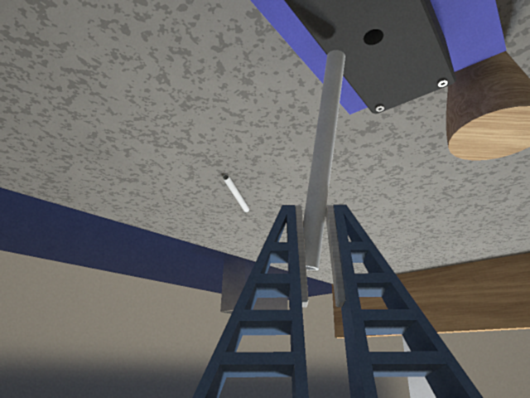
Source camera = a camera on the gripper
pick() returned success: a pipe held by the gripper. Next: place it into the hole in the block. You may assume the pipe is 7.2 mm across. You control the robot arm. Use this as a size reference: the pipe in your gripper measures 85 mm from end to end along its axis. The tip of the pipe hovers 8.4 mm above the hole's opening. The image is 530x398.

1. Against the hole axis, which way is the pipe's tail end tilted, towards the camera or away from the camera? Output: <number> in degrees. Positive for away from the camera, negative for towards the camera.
3.6
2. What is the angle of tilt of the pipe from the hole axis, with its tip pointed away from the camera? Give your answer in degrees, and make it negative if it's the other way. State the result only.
-3.6
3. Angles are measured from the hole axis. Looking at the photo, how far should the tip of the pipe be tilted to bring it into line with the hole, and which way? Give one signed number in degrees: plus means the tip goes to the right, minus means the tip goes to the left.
-10.2°
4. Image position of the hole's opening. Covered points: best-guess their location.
[373, 37]
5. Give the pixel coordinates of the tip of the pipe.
[336, 56]
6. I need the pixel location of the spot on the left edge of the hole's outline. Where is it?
[363, 39]
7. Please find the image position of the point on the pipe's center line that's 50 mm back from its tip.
[320, 169]
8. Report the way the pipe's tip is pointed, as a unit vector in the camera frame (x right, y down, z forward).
[0.17, -0.93, 0.32]
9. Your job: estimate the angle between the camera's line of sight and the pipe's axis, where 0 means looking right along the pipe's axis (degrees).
48.9°
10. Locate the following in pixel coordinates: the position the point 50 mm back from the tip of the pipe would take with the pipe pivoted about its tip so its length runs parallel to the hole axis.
[345, 163]
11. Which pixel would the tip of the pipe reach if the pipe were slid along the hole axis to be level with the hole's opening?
[334, 41]
